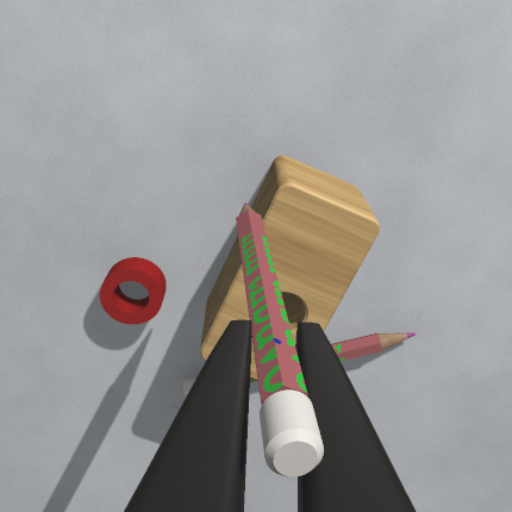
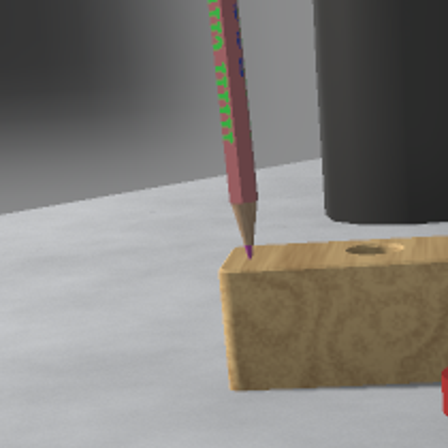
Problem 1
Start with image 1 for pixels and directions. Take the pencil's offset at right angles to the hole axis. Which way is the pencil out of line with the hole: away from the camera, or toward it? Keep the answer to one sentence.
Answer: It is out of line toward the camera.

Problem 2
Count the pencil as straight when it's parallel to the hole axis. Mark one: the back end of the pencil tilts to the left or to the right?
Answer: right

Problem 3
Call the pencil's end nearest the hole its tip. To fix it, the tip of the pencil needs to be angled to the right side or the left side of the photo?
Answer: It needs to be angled to the right side.

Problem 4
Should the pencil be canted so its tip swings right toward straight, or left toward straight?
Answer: Right

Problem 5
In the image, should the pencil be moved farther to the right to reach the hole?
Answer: Yes

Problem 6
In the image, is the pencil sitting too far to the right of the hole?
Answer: No

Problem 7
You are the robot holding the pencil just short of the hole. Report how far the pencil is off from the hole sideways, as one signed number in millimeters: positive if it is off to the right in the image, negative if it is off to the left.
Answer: -9 mm
